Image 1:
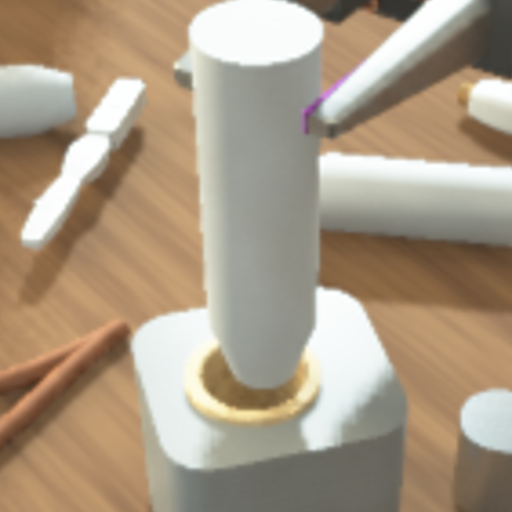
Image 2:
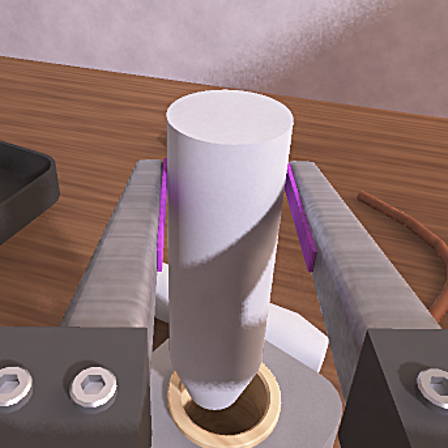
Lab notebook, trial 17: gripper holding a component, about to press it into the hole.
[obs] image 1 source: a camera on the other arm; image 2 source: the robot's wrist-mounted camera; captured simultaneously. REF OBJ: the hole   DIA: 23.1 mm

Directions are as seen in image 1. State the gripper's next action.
Shift the component 2.4 mm to the left and 1.6 mm further from the camera. Then push it straight in.
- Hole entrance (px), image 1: (253, 372)
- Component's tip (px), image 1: (264, 367)
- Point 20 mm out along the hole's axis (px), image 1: (250, 300)
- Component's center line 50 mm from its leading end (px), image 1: (259, 169)
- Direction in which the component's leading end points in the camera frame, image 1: [-0.02, 0.70, 0.71]
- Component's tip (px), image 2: (213, 386)
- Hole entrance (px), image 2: (224, 392)
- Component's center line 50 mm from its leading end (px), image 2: (222, 236)
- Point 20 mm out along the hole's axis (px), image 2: (227, 341)
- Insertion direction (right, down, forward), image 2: [-0.01, 0.85, 0.53]
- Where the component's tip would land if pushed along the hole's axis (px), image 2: (213, 392)
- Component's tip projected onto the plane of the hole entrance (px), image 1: (264, 376)
